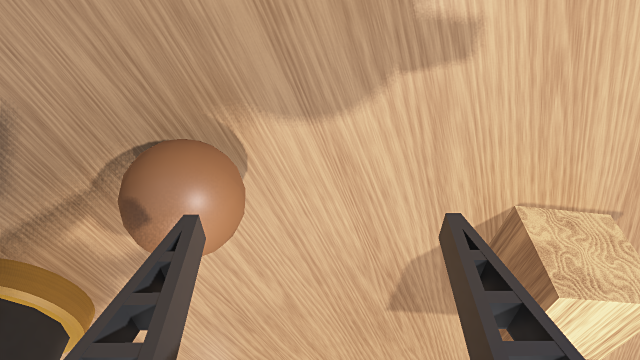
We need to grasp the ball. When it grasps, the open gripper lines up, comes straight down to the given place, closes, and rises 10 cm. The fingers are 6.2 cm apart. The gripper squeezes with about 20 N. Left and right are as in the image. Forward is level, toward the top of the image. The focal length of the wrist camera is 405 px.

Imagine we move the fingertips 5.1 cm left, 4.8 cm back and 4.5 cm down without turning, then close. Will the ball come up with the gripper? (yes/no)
yes

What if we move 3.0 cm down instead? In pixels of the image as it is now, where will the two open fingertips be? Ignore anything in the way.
[222, 153] and [420, 152]

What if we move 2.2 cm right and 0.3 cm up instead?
[288, 235] and [532, 233]
